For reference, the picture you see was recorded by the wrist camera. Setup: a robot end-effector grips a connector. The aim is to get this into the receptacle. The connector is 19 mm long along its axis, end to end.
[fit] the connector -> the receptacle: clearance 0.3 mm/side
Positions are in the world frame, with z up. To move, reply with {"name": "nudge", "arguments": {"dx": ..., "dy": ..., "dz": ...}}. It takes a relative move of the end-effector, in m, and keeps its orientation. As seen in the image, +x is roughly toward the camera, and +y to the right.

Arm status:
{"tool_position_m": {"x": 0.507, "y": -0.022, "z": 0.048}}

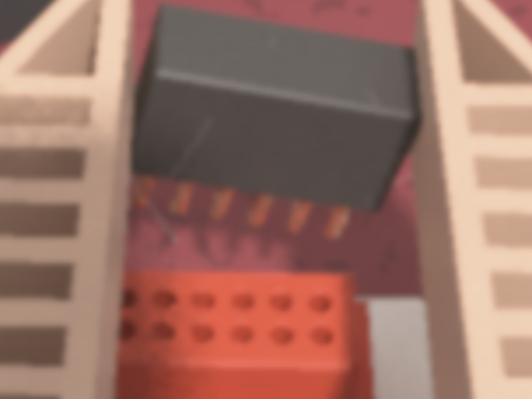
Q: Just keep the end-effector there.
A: {"name": "nudge", "arguments": {"dx": 0.000, "dy": 0.000, "dz": 0.000}}
